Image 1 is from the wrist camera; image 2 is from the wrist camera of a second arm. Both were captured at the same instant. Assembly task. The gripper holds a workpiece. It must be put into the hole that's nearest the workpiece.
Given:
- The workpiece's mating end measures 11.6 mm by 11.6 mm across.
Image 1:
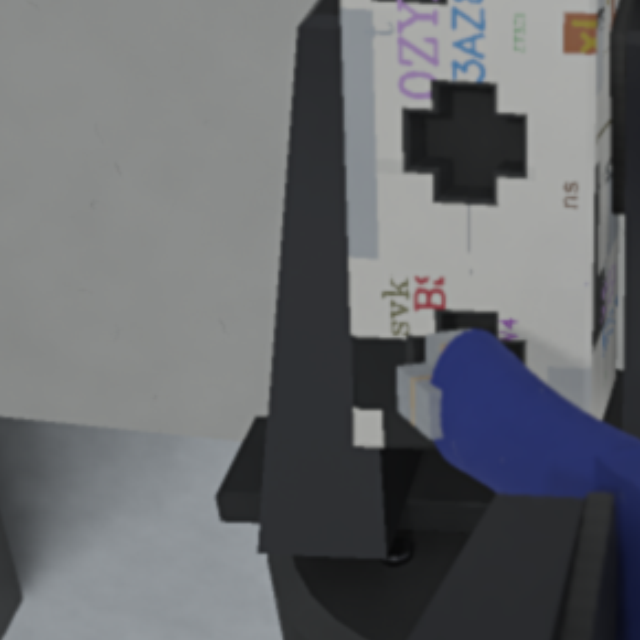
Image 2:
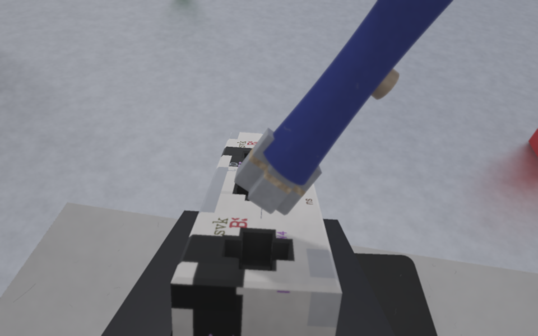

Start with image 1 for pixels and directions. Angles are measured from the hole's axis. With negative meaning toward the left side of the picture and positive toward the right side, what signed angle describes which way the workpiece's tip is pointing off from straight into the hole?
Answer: -33°

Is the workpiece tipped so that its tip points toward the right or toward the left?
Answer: Its tip points toward the left.

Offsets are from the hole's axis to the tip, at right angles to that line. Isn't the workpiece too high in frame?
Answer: Yes

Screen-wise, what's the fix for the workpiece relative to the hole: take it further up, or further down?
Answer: Take it further down on the screen.

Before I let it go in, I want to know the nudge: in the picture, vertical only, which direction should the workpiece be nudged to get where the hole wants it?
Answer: Down
